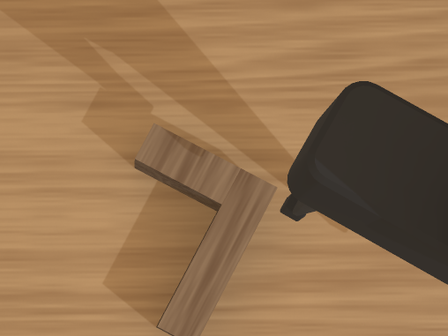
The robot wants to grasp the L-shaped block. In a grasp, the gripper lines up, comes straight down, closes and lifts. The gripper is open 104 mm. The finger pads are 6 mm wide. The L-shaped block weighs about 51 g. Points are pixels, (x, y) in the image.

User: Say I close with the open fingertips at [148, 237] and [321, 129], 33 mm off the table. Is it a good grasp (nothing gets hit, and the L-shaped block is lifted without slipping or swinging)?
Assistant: No
